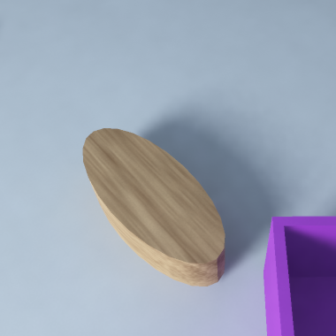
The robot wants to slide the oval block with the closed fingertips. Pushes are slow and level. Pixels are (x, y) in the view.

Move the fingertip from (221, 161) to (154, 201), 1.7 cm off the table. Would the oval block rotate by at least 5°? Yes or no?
Yes
